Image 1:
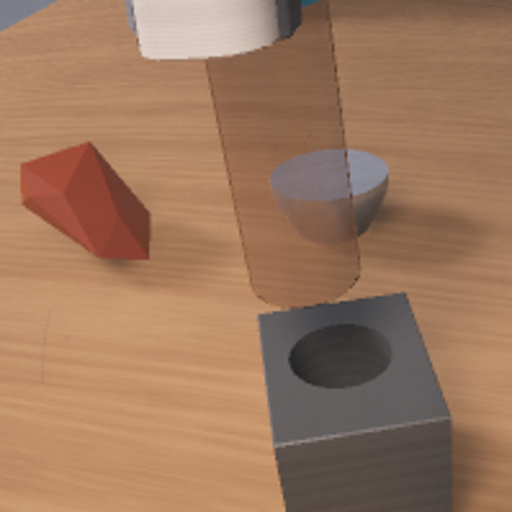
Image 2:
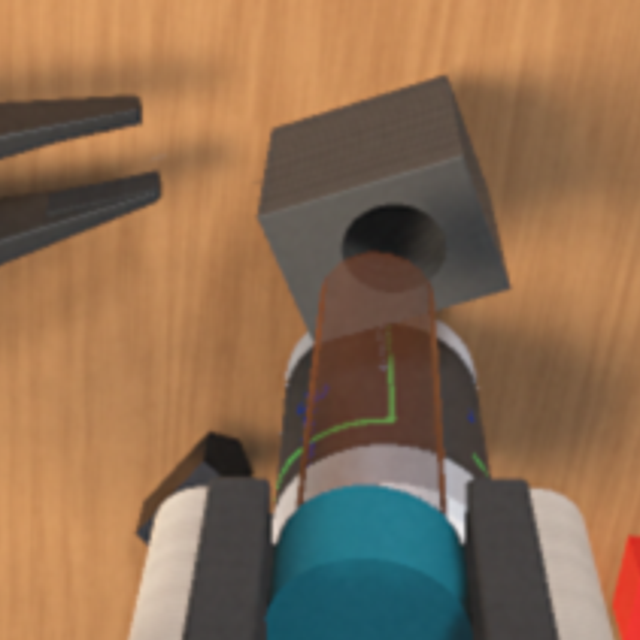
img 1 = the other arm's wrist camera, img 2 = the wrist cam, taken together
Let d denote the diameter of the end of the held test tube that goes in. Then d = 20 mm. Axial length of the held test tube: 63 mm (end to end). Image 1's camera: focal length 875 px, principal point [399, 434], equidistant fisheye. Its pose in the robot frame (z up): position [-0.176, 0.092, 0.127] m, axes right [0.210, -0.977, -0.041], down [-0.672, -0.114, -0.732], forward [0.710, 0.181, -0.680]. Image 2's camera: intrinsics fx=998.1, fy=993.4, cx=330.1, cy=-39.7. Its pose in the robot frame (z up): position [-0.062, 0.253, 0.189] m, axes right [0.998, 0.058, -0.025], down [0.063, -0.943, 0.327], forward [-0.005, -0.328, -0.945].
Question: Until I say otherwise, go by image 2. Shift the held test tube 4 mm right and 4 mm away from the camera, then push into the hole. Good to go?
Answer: Yes. It's already straight, so go ahead.
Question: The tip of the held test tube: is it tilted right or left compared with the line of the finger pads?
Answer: Right
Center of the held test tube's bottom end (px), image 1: [306, 278]
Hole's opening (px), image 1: [340, 354]
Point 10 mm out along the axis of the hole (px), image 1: [336, 313]
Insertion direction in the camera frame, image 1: [0.04, 0.73, 0.68]
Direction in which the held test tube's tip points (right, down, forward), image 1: [0.07, 0.71, 0.70]
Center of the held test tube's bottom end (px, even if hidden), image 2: [377, 298]
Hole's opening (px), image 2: [393, 249]
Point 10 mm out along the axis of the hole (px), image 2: [395, 281]
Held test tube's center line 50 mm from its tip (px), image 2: [370, 541]
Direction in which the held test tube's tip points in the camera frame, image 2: [0.06, -0.30, 0.95]
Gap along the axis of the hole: 20 mm
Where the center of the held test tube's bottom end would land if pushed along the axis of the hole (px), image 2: [375, 231]
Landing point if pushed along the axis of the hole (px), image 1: [317, 365]
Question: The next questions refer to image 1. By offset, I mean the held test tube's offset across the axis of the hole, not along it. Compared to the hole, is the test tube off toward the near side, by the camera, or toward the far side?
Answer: Toward the near side, 2 mm.
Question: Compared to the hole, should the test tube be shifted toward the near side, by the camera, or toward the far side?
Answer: Toward the far side, 2 mm.
